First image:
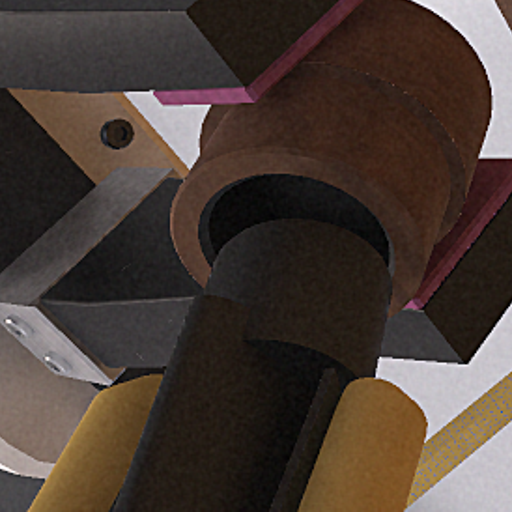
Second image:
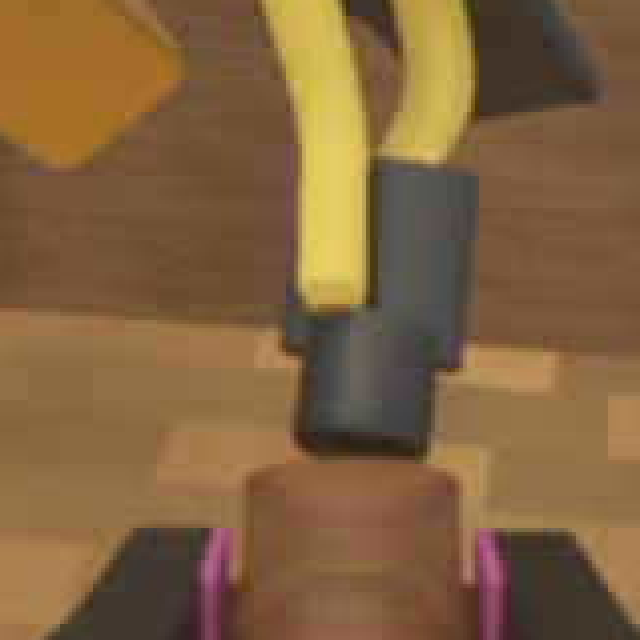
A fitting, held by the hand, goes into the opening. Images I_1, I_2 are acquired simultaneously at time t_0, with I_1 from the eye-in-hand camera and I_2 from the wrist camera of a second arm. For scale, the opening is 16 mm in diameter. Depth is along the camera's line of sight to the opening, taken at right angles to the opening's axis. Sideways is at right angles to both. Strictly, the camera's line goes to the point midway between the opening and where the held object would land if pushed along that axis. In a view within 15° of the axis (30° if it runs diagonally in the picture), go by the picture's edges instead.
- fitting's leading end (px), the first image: (305, 275)
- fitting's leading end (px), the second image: (359, 450)
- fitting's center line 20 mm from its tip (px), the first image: (249, 478)
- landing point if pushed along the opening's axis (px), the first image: (318, 248)
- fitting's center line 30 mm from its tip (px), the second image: (389, 194)
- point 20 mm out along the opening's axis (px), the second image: (354, 296)
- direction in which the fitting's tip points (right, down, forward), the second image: [-0.12, 0.88, -0.46]

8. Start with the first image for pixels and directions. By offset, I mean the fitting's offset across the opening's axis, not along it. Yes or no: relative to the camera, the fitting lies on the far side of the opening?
No

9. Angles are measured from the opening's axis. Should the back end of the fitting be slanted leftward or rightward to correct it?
It should be slanted leftward.

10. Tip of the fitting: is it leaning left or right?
Left.
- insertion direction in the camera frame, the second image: [-0.01, 0.91, -0.42]
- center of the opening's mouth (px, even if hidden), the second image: (352, 479)
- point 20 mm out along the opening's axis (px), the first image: (212, 428)
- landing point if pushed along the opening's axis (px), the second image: (359, 483)

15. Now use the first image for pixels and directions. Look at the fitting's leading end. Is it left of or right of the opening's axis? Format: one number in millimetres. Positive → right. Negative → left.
1.6

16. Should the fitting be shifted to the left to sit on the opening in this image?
Yes
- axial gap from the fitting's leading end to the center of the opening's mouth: 3.5 mm

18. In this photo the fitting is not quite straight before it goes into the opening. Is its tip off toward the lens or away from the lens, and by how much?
Toward the lens, 2°
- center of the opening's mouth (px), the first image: (297, 248)

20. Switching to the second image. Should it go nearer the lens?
Yes

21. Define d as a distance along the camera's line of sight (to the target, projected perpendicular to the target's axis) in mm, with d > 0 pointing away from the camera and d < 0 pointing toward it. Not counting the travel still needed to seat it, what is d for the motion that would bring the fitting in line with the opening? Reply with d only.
-1.7

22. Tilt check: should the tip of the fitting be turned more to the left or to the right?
right

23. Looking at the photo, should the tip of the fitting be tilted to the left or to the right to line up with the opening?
To the right.

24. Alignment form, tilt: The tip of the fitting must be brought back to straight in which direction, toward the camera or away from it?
The tip must be brought back 3° away from the camera.

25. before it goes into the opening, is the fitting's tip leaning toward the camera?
yes
